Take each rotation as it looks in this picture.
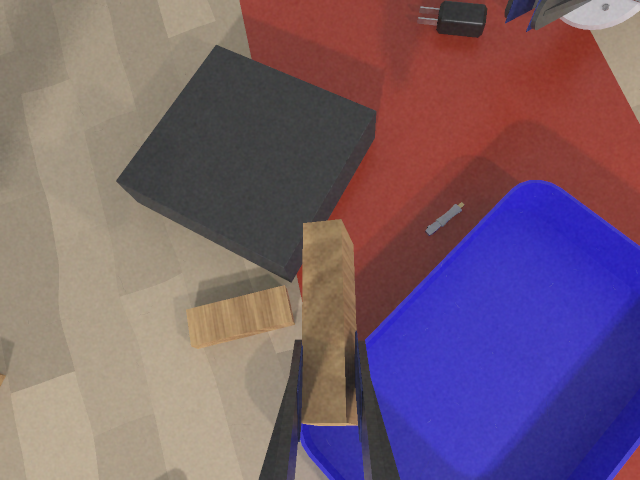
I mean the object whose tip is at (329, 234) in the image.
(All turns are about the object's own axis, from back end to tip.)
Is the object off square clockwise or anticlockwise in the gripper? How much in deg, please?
anticlockwise, 13 degrees
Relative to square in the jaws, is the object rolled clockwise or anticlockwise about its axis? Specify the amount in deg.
anticlockwise, 13 degrees
